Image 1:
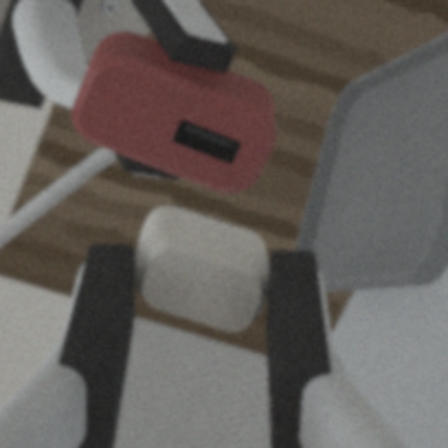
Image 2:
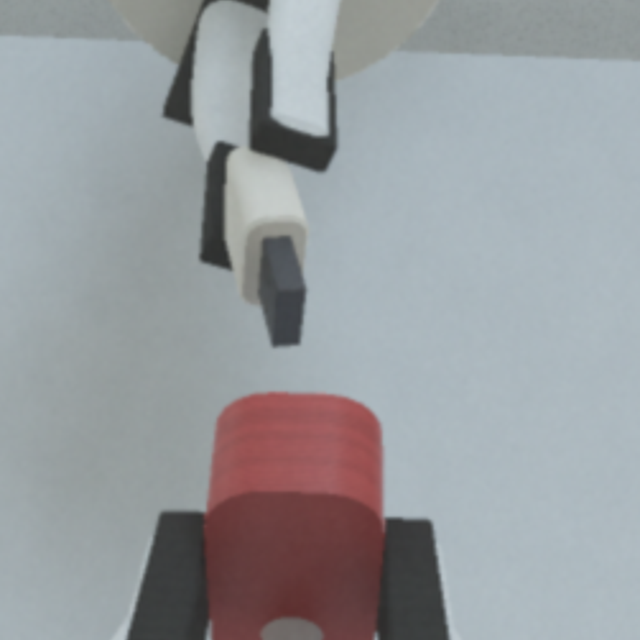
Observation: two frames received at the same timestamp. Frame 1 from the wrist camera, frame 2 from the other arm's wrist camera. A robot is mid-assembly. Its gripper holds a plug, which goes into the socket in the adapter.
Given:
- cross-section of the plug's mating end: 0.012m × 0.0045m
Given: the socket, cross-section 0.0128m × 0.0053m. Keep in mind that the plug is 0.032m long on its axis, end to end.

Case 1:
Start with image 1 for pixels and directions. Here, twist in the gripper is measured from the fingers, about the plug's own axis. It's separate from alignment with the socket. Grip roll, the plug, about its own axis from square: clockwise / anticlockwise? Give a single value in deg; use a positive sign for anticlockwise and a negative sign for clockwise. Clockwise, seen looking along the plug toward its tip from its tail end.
-17
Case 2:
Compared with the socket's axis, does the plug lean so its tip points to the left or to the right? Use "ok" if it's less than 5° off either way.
ok
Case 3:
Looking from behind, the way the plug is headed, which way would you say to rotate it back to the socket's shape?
Clockwise.
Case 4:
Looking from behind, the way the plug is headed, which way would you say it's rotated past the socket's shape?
Counterclockwise.
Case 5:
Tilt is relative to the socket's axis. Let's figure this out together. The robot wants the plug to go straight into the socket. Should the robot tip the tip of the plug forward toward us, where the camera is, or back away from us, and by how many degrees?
Forward toward us, 14 degrees.
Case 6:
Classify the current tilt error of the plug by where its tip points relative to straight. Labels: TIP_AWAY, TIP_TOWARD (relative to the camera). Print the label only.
TIP_AWAY
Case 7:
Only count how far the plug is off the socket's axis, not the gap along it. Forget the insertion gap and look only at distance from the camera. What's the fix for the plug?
Move it away from the camera.
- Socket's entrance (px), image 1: (206, 142)
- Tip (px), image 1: (202, 228)
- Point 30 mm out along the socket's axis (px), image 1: (199, 215)
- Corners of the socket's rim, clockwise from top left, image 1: (181, 118), (242, 142), (232, 165), (170, 141)
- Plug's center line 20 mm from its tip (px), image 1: (202, 265)
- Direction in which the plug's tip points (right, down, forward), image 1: [-0.04, -0.13, 0.99]
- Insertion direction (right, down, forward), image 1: [0.01, -0.36, 0.93]
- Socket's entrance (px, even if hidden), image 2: (296, 527)
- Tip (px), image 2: (289, 319)
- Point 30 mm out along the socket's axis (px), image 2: (303, 361)
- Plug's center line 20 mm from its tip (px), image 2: (264, 230)
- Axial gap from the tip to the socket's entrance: 39 mm
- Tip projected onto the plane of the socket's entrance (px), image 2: (277, 526)
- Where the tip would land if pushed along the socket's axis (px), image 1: (211, 131)
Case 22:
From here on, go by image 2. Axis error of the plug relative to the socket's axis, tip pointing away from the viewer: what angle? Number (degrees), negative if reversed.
3
